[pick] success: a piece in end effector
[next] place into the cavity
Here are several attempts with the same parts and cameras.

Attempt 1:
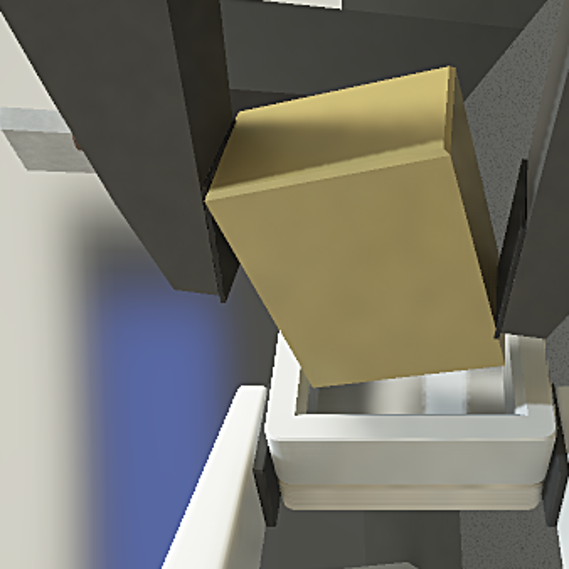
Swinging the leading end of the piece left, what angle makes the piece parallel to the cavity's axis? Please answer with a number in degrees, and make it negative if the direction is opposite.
15
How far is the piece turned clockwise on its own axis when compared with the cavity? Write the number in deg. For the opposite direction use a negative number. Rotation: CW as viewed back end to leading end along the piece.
4
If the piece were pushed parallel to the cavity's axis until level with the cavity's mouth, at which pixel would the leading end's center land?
(411, 356)

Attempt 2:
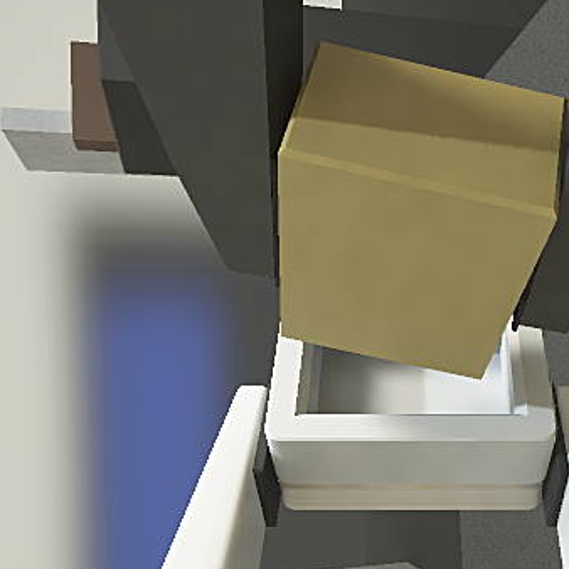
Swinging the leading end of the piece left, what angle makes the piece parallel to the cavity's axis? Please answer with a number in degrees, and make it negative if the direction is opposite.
-8
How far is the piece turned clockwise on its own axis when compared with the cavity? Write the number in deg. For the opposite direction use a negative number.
9
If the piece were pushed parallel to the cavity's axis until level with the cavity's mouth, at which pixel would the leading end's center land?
(393, 354)

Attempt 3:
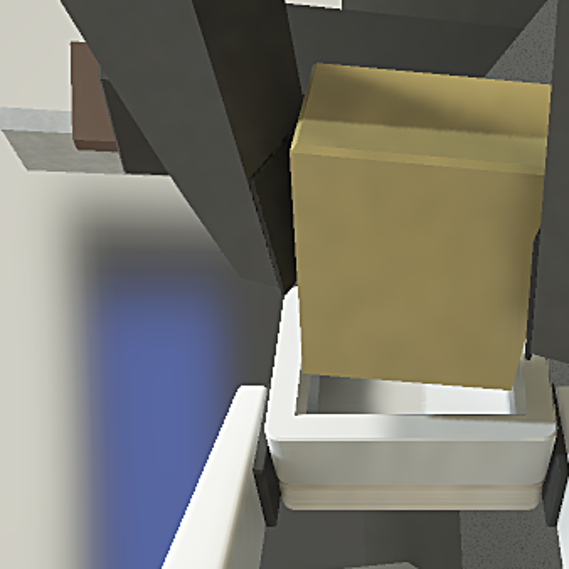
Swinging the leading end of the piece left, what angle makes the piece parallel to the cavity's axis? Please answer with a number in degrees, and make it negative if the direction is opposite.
-4
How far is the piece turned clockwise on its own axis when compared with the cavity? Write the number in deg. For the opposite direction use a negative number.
3
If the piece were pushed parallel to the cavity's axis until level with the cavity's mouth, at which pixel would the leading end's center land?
(410, 374)
